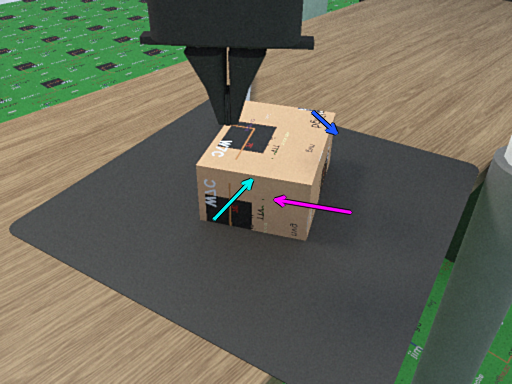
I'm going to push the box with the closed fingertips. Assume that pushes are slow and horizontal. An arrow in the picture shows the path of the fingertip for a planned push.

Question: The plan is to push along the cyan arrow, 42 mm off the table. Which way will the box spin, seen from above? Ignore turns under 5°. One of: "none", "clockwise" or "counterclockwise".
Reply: none
